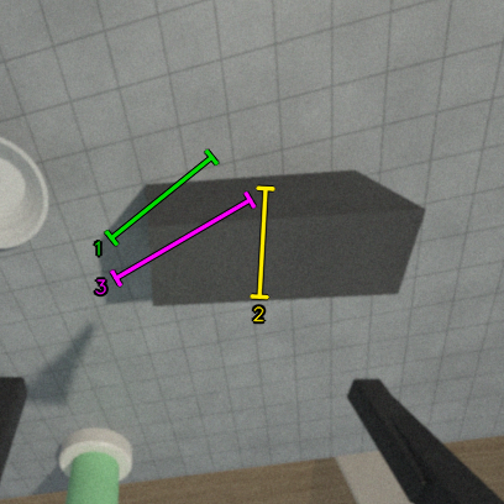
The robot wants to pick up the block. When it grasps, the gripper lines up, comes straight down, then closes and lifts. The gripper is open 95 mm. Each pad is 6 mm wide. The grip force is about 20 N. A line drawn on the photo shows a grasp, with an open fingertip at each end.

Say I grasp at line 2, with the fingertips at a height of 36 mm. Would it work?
Yes
